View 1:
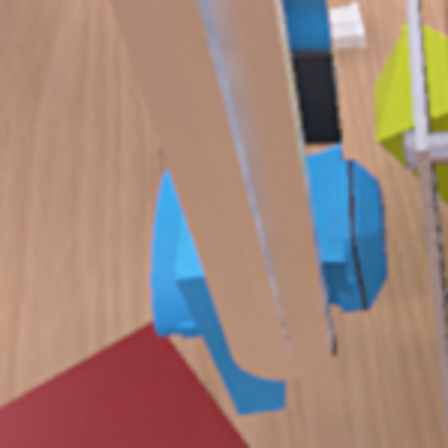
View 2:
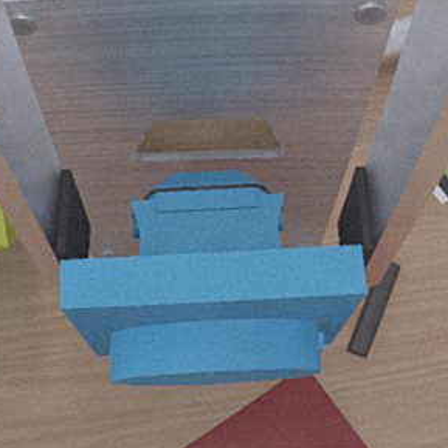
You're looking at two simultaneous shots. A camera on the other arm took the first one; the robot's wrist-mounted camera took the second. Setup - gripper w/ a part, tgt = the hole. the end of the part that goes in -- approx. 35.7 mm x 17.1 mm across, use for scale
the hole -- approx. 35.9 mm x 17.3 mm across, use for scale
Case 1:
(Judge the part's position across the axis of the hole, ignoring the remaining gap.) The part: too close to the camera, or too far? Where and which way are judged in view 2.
Too far

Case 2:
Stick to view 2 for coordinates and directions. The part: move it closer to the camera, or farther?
Closer

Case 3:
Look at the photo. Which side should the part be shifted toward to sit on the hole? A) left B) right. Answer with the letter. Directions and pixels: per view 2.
B

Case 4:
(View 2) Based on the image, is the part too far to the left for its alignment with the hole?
Yes

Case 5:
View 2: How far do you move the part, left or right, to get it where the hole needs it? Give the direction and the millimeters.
0.9 mm right

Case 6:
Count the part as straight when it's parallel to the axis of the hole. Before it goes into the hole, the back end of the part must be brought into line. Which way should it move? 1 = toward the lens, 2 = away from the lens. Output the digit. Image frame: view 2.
1
